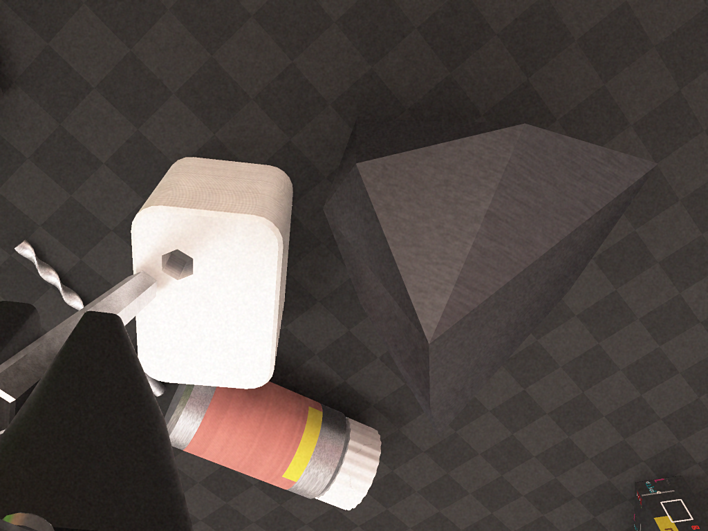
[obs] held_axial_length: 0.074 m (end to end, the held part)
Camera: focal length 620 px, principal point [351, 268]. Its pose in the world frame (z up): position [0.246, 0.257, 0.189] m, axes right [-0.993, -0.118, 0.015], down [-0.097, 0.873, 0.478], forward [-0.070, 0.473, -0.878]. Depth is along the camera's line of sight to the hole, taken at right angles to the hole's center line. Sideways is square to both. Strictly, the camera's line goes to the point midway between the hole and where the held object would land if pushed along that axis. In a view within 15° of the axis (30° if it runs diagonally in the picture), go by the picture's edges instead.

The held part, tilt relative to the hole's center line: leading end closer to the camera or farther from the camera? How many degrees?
16° farther
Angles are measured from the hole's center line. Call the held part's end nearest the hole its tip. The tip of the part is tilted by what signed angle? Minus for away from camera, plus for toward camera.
-16°
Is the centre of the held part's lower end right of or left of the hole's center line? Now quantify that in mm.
5 mm left
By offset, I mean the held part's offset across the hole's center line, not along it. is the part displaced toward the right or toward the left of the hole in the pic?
toward the left
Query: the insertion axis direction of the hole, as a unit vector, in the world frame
[0.00, 0.00, -1.00]
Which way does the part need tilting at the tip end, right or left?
Left
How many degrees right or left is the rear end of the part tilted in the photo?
7° left.
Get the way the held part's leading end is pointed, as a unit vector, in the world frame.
[0.00, 0.30, -0.95]
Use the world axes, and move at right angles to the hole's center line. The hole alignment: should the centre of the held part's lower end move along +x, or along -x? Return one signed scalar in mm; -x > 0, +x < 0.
+8
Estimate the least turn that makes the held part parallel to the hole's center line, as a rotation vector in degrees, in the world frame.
[-17, 0, 0]
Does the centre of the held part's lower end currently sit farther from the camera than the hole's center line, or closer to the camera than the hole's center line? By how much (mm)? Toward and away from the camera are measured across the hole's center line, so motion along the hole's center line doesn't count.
9 mm farther
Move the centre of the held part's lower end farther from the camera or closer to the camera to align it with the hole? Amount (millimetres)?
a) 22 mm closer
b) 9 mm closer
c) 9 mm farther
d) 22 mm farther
b
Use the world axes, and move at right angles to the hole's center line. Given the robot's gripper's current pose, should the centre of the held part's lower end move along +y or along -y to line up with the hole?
-y
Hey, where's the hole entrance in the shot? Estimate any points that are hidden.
[177, 264]
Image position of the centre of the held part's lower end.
[142, 286]
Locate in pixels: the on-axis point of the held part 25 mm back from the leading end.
[109, 313]
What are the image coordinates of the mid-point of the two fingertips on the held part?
[64, 346]
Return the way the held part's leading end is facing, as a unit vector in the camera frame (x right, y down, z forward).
[-0.05, -0.19, 0.98]
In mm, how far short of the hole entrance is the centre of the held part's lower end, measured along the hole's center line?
2 mm
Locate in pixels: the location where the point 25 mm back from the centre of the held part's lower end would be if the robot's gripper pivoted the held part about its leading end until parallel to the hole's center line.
[109, 345]
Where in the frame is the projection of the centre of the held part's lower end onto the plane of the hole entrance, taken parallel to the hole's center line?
[145, 281]
